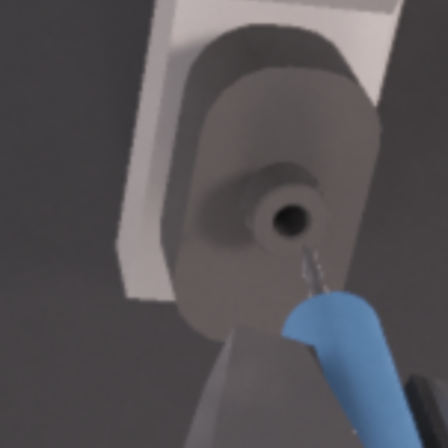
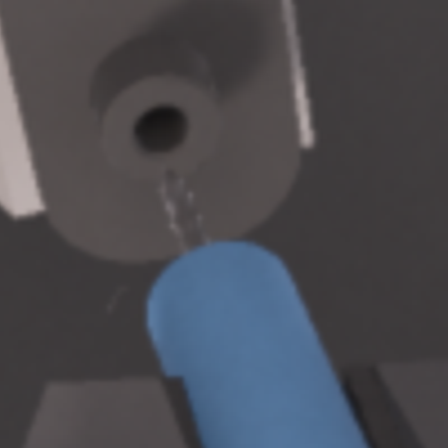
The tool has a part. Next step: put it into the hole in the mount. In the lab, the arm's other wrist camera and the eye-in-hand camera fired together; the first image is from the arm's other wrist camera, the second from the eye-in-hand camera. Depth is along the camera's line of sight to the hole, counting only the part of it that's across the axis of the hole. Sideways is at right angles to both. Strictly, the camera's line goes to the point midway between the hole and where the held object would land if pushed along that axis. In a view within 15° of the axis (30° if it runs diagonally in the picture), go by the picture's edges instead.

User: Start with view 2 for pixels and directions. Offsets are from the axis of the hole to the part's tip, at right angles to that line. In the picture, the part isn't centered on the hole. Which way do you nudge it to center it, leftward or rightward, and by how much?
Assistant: Rightward, 0.6 mm
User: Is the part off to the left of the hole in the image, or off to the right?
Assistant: It's off to the left.
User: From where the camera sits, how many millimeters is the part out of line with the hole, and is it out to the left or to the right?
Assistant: 0.6 mm, to the left
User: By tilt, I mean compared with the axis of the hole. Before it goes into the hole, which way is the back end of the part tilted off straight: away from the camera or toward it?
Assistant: The back end is tilted 2° toward the camera.
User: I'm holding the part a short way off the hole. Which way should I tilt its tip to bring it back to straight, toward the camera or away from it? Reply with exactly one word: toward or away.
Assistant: toward
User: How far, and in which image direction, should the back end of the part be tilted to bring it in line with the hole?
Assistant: 3° to the left
